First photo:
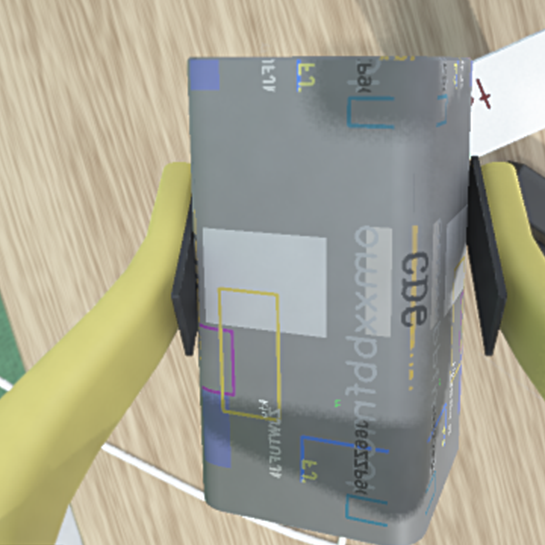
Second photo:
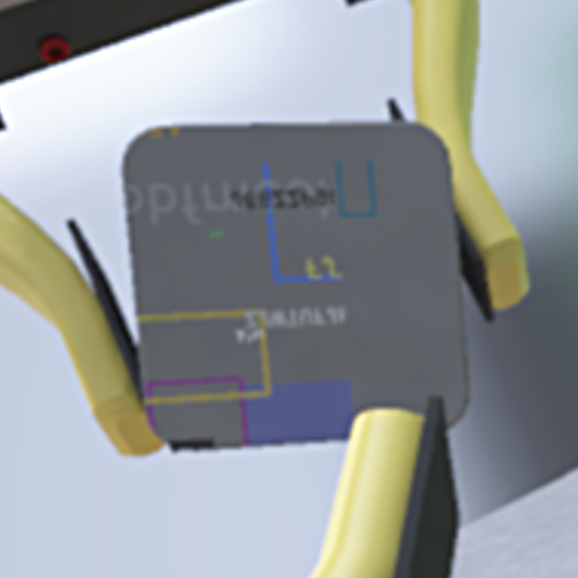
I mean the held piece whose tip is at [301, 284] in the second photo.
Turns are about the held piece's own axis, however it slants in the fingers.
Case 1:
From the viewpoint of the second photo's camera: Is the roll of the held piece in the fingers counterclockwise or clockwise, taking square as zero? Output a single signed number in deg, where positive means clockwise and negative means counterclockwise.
19
